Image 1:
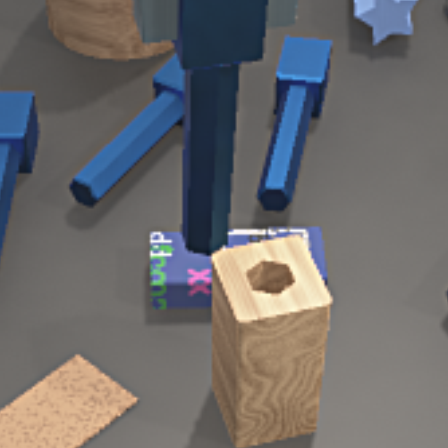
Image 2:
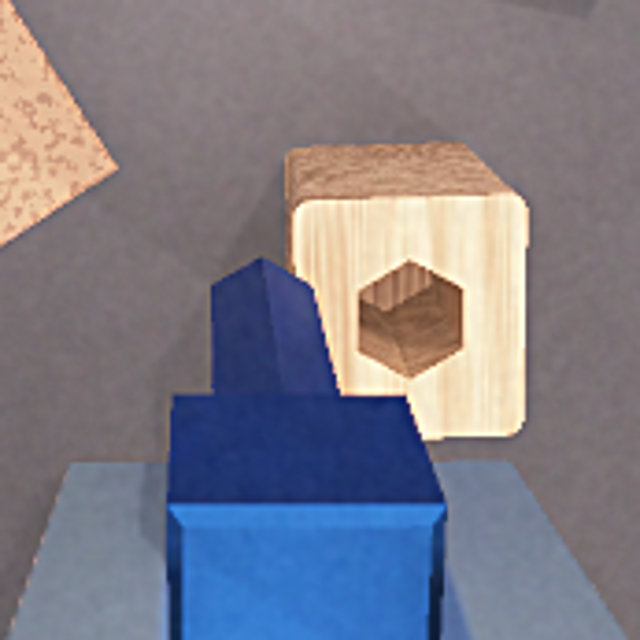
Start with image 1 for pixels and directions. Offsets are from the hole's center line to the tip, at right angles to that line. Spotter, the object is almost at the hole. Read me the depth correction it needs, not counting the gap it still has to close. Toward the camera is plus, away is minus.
-1.1 mm
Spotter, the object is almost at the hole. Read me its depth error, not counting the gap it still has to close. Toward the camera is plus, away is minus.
+1.1 mm
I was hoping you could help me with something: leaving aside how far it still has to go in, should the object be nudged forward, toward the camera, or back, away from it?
back
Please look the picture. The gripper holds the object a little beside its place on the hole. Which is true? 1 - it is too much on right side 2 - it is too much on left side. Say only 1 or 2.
2
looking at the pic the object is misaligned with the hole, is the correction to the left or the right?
to the right
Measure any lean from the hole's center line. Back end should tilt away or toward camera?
away
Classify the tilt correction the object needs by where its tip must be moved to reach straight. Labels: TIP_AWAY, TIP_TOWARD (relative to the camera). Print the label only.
TIP_TOWARD
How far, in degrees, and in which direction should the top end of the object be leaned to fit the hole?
2.3° to the left
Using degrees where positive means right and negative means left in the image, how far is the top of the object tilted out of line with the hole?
2.3°
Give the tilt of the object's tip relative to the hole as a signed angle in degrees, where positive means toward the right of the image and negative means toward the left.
-2.3°
